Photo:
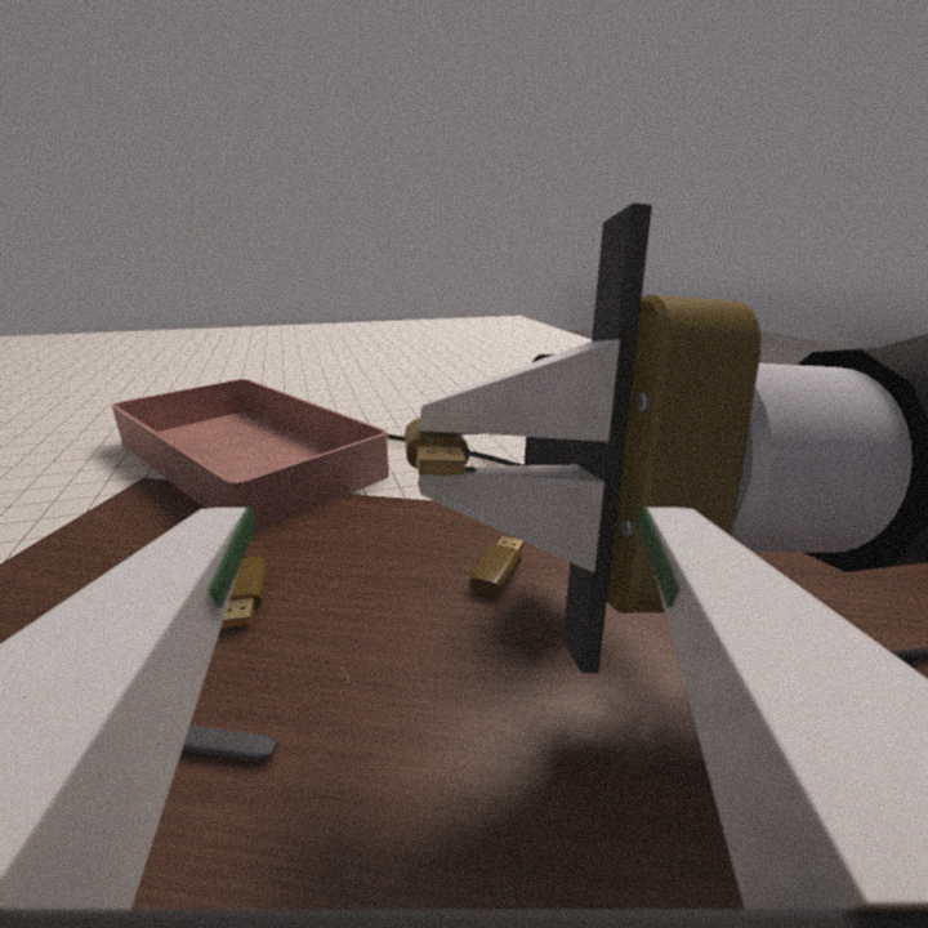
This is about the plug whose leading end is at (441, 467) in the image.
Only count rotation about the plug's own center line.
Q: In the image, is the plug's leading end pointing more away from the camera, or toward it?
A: Toward
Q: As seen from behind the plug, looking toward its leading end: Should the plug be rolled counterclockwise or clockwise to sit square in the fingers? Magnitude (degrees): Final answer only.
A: 0 deg
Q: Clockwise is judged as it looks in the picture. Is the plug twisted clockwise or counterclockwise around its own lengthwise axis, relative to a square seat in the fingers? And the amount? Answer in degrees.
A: 0 deg
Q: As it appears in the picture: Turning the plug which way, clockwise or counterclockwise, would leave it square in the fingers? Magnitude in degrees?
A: 0 deg
